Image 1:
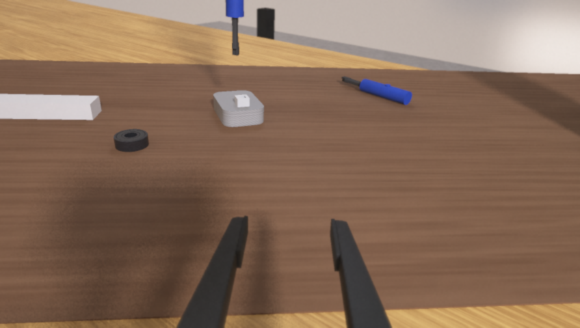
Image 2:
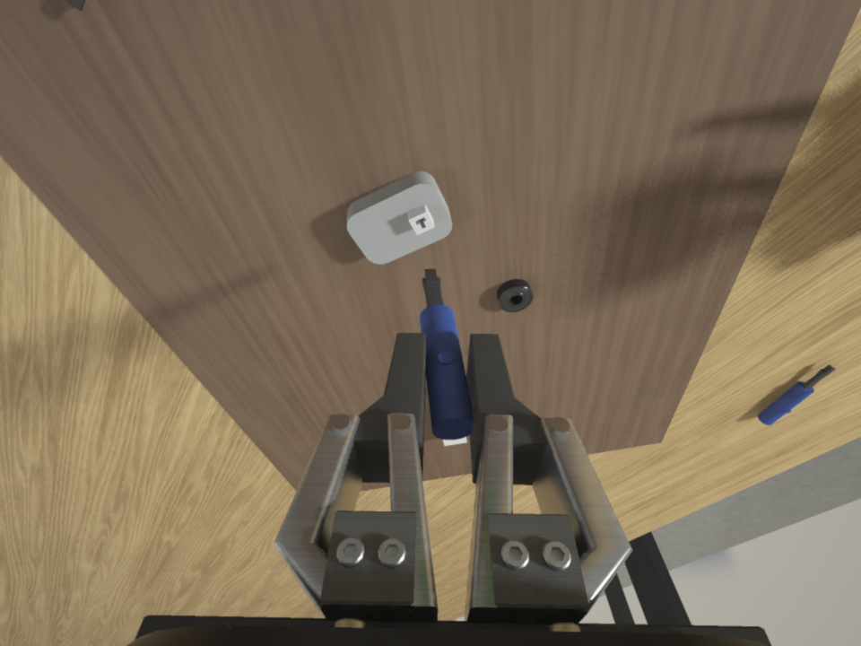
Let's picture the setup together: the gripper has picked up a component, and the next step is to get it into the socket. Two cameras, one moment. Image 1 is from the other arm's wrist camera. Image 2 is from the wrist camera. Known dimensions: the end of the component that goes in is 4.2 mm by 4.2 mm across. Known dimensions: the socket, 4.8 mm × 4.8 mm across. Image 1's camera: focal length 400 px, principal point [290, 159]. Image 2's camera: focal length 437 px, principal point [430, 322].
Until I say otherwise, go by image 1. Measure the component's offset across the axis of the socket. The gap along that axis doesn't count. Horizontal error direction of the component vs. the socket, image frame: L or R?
L

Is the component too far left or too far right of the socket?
left

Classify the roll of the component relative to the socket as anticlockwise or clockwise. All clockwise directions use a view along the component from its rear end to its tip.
clockwise

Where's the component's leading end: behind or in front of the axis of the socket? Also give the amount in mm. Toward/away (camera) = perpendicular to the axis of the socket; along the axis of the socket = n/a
0.0 mm
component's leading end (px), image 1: [235, 54]
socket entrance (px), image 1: [242, 96]
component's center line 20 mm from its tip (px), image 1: [235, 23]
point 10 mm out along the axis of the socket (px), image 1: [241, 82]
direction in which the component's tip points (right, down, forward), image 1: [-0.05, 0.89, 0.46]
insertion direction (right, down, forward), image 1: [-0.05, 0.89, 0.46]
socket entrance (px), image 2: [421, 223]
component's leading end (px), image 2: [430, 272]
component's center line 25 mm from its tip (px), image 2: [436, 317]
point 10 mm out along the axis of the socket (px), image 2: [423, 236]
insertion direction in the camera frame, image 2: [-0.10, -0.70, 0.70]
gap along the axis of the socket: 29.0 mm
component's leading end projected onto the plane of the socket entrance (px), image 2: [423, 231]
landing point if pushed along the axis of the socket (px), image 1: [236, 96]

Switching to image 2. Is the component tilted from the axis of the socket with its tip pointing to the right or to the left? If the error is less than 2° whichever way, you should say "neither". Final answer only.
neither

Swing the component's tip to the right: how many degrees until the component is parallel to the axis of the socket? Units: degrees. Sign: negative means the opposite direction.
0
